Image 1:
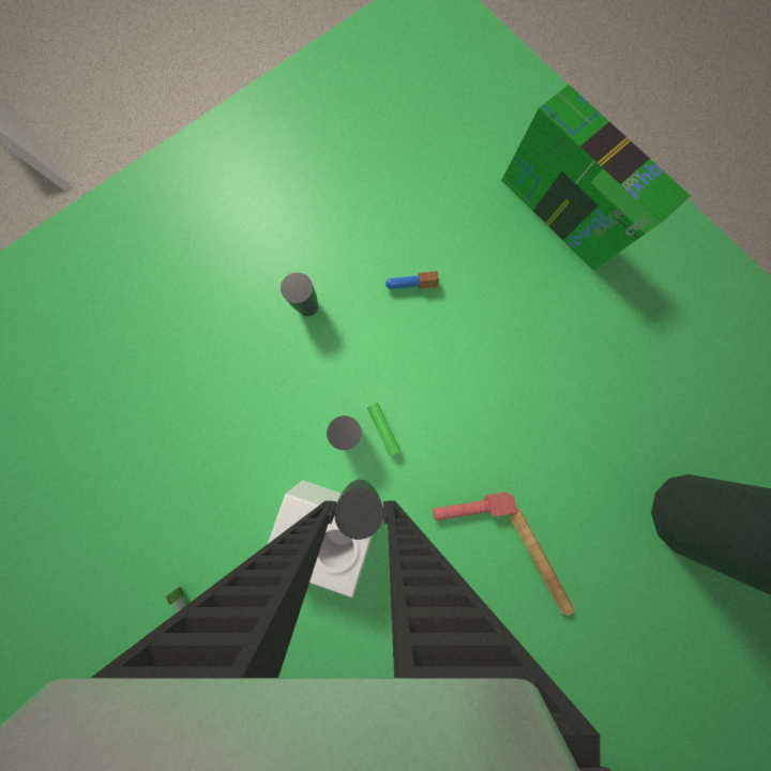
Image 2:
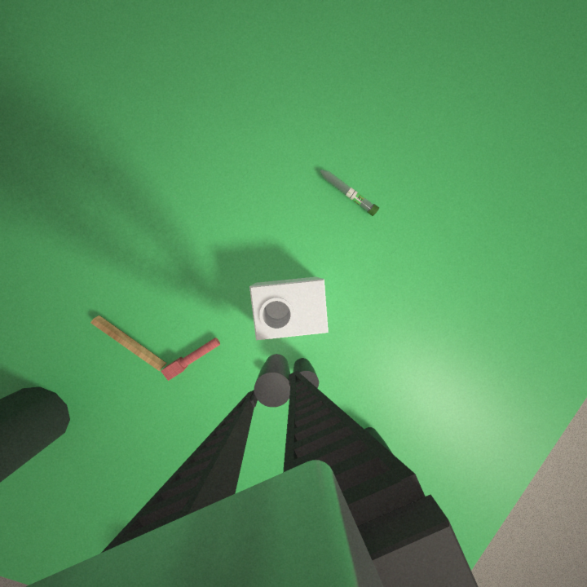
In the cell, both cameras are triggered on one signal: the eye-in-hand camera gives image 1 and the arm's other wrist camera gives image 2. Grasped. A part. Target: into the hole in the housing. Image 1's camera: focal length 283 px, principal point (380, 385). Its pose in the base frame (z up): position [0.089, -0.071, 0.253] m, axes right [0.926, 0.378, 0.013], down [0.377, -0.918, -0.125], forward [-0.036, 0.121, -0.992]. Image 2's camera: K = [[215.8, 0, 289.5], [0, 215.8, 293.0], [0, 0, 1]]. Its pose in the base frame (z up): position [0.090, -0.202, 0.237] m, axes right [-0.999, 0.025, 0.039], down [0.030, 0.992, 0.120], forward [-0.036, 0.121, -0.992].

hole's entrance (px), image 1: (335, 548)
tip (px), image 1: (359, 494)
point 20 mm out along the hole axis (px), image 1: (330, 563)
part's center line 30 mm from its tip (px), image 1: (359, 509)
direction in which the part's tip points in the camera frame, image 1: [-0.07, 0.12, 0.99]
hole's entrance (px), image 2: (276, 314)
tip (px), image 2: (276, 364)
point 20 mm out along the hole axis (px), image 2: (276, 320)
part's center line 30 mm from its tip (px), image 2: (273, 384)
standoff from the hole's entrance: 12 mm
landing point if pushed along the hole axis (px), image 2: (277, 359)
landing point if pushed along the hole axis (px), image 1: (360, 490)

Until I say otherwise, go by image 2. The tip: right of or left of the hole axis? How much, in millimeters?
right, 3 mm

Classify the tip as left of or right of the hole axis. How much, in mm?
right, 3 mm

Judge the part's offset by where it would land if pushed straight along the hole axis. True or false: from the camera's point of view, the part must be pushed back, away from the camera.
False

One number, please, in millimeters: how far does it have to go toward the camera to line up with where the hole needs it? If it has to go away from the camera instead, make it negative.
+41 mm

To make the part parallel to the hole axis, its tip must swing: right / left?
left

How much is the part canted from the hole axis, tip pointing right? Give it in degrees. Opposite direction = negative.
3
